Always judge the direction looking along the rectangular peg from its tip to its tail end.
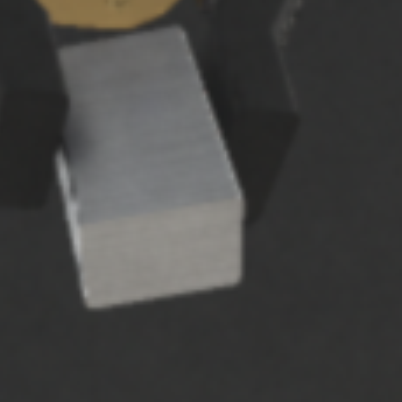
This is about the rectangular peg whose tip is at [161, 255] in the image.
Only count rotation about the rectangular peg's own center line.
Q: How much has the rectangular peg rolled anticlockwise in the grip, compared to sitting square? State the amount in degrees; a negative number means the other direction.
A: +18
